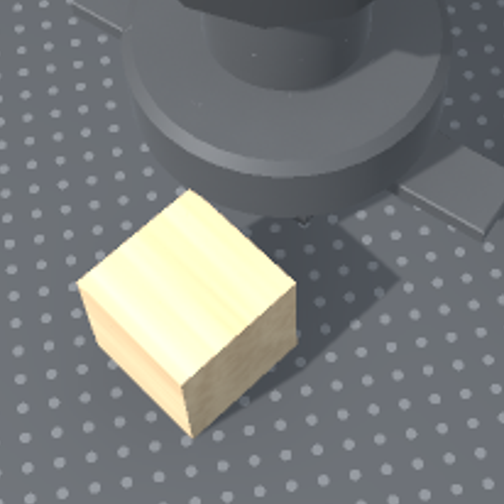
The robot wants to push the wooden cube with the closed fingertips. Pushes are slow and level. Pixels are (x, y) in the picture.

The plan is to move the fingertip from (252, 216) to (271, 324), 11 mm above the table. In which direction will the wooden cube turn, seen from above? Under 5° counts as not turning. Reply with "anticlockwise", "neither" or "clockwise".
clockwise
